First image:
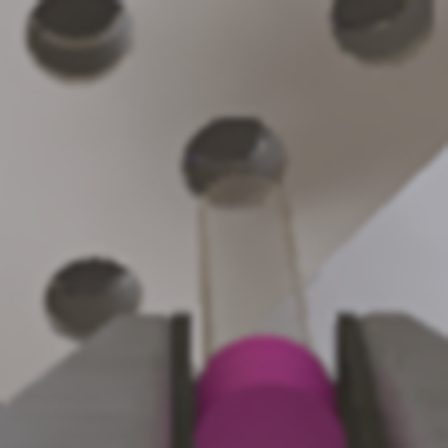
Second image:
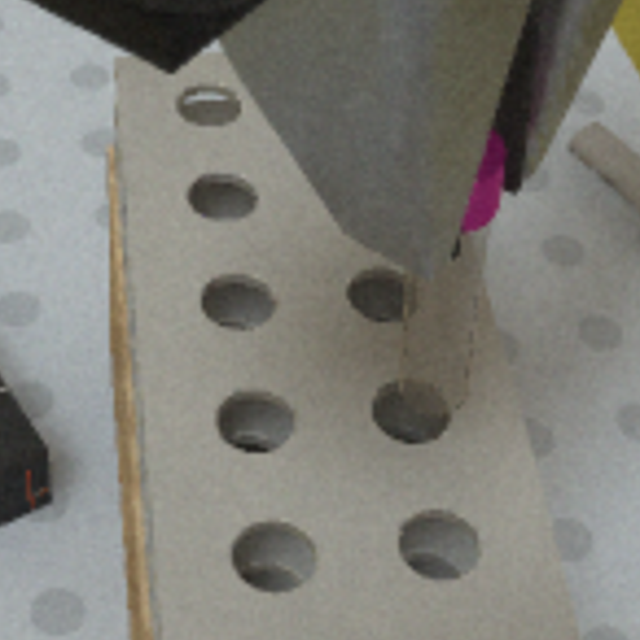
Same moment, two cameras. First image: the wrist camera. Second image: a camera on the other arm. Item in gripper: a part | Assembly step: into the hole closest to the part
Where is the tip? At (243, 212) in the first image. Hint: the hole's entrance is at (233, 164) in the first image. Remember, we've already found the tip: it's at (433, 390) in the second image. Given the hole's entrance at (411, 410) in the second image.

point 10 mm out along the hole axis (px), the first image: (243, 197)
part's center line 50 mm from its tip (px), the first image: (265, 413)
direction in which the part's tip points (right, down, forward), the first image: [0.02, -0.35, 0.94]
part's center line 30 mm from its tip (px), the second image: (444, 274)
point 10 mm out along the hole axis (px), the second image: (420, 375)
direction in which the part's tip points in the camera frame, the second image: [0.10, 0.66, 0.75]
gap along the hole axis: 8.3 mm
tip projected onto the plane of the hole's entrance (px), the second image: (425, 419)
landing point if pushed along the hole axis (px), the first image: (235, 184)
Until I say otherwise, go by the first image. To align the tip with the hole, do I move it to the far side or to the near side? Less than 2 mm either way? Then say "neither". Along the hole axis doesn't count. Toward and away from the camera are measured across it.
near side
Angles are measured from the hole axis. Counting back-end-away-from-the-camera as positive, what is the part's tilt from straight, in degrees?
-5 degrees
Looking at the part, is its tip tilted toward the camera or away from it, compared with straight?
away
